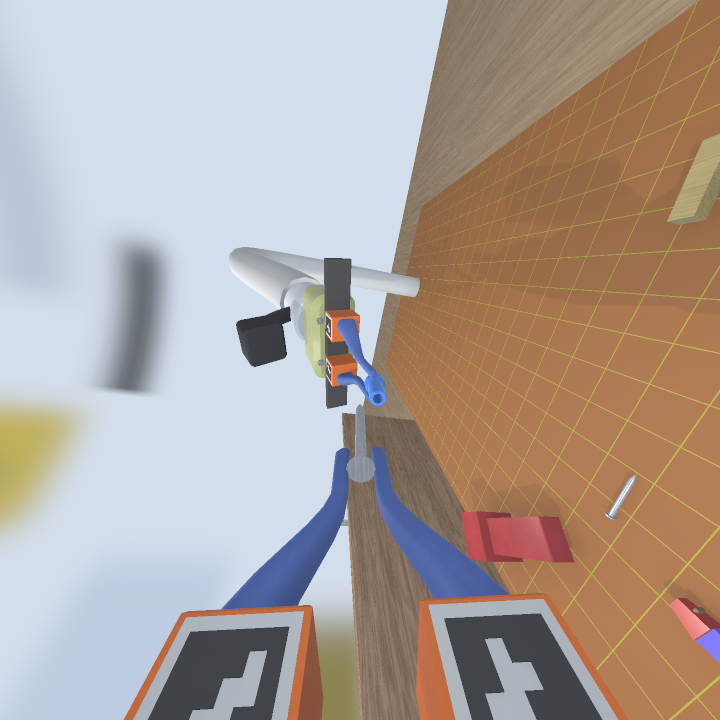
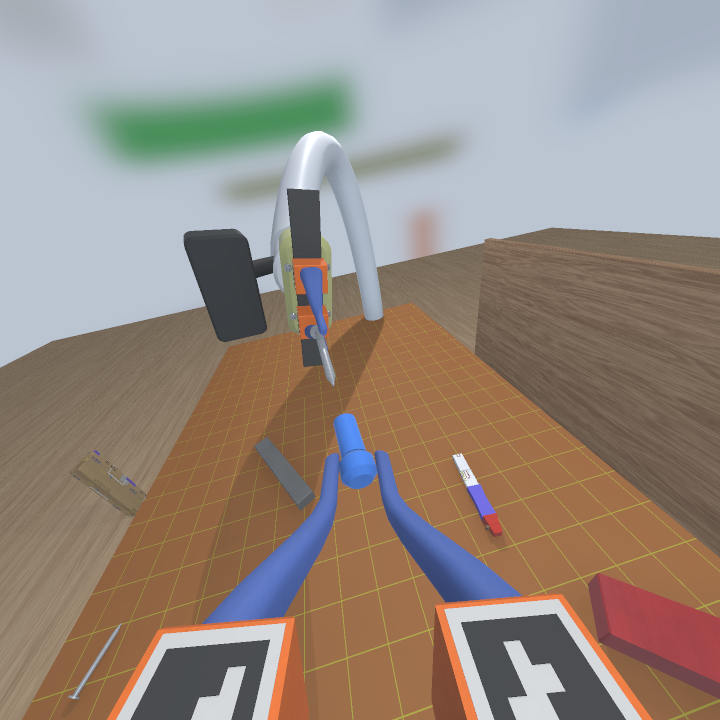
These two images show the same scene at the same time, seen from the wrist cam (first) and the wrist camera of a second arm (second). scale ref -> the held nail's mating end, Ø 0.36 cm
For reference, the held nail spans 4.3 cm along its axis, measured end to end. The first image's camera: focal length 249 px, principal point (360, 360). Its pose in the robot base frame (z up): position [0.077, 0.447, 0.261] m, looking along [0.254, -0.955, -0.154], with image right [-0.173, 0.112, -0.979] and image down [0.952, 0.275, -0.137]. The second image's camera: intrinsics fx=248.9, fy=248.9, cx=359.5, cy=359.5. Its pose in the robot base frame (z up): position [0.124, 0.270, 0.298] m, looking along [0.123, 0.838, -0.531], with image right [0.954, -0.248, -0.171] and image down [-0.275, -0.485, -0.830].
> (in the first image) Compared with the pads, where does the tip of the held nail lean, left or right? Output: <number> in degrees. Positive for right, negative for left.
1
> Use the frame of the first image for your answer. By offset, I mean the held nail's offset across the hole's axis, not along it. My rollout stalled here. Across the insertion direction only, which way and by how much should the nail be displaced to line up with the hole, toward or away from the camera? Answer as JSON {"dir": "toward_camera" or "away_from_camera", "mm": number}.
{"dir": "away_from_camera", "mm": 3.1}
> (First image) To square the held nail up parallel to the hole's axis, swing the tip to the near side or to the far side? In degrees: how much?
0 degrees
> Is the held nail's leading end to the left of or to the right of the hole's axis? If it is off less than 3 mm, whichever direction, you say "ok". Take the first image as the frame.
left
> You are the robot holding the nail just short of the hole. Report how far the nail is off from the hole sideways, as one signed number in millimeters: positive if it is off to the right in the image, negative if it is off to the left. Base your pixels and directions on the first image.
-8.6 mm
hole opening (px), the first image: (378, 398)
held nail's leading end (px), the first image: (360, 404)
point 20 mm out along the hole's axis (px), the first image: (382, 418)
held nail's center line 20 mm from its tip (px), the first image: (360, 427)
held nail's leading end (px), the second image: (333, 385)
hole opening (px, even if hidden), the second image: (344, 420)
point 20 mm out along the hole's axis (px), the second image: (334, 386)
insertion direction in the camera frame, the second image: [0.26, 0.56, -0.79]
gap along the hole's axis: 10.0 mm
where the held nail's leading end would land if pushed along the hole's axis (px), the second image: (338, 404)
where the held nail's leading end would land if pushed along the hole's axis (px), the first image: (359, 395)
